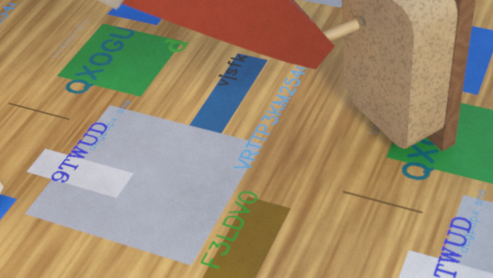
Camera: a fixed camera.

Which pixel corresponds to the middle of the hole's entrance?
(362, 21)
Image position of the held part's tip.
(356, 24)
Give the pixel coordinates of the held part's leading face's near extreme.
(358, 23)
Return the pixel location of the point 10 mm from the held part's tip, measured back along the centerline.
(334, 33)
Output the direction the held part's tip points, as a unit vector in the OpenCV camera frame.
[0.88, -0.43, 0.22]
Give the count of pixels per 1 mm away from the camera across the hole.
1.2
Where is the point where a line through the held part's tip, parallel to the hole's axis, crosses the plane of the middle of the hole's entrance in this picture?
(362, 21)
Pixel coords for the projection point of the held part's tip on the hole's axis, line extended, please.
(356, 24)
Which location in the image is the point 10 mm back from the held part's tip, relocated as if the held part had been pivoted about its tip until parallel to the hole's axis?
(335, 34)
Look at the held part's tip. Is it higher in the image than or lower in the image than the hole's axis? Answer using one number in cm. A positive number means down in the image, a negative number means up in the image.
-0.01
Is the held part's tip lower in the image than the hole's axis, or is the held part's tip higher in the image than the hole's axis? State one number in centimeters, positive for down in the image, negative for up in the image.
-0.01
